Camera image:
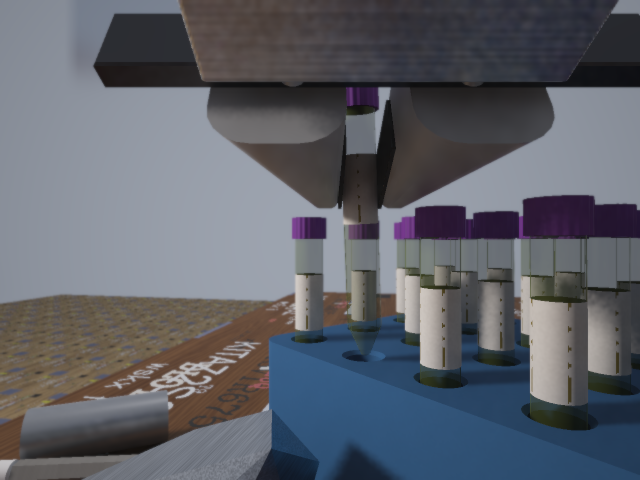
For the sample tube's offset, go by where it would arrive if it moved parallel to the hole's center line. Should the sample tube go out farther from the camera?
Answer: Yes
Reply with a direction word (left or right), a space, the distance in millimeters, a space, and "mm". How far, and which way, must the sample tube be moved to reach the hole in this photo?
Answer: left 0.6 mm
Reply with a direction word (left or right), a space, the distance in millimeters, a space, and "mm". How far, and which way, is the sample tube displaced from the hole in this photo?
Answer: right 0.6 mm
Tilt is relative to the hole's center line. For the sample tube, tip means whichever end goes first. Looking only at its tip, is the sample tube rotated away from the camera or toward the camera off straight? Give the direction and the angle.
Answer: Away from the camera, 5°
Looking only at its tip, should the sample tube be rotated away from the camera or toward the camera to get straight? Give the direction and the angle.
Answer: Toward the camera, 5°
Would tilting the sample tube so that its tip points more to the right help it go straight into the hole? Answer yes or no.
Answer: no
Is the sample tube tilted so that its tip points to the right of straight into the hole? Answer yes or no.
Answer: yes
